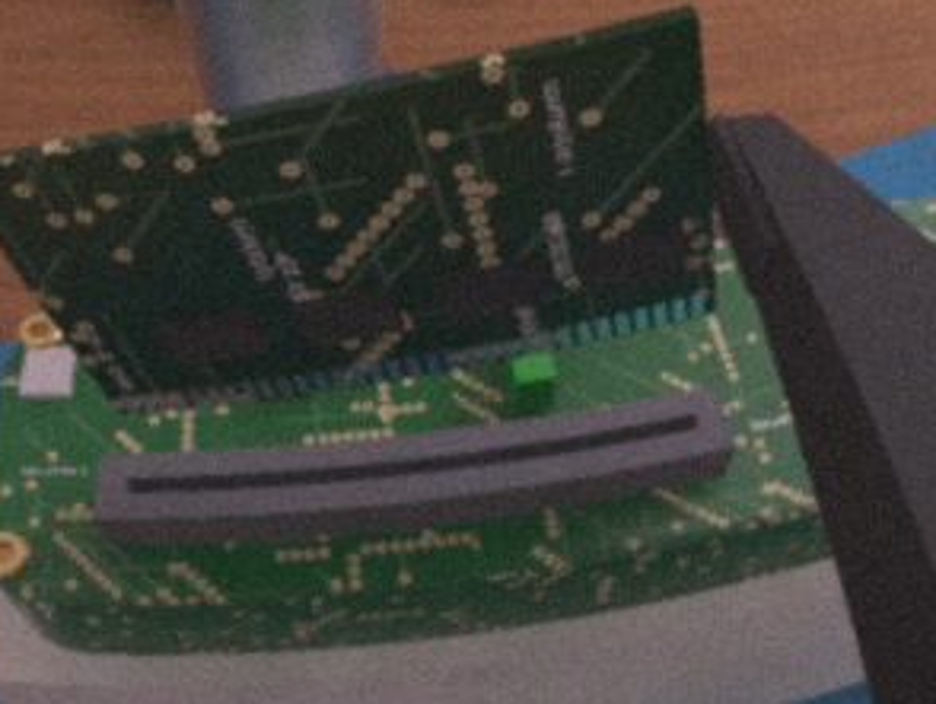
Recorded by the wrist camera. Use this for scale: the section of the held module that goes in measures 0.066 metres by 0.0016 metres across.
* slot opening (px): (414,466)
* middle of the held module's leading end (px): (408,373)
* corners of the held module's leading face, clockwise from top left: (132,404), (702,303), (705,315), (131,415)
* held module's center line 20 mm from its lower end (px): (361,259)
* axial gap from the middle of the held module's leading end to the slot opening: 14.3 mm
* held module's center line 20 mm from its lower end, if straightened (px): (400,252)
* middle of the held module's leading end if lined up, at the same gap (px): (410,400)
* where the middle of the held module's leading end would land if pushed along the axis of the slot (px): (413,441)
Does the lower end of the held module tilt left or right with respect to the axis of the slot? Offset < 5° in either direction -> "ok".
right
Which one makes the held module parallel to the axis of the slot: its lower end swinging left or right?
left
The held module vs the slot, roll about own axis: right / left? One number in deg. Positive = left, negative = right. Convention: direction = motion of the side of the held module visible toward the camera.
3
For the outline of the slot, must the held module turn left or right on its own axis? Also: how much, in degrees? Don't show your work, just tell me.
3° right
